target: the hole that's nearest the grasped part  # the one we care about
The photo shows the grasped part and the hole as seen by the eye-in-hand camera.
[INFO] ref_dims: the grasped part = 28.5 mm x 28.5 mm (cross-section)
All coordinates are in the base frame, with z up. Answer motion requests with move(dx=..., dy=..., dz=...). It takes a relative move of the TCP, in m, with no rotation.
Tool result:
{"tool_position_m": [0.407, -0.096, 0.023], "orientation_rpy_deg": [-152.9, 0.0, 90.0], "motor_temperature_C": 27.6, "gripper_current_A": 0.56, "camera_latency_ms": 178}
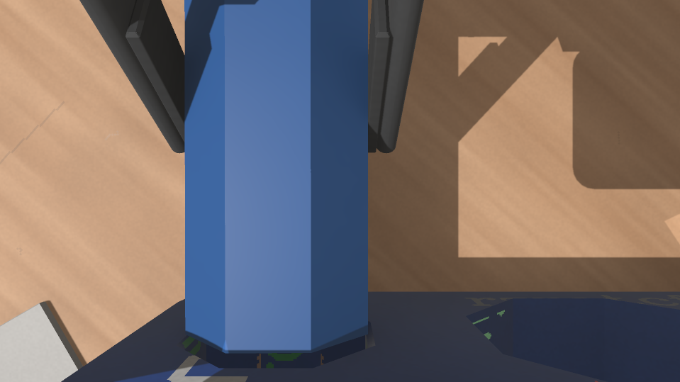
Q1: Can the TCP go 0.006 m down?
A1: move(dx=0.000, dy=0.000, dz=-0.006)
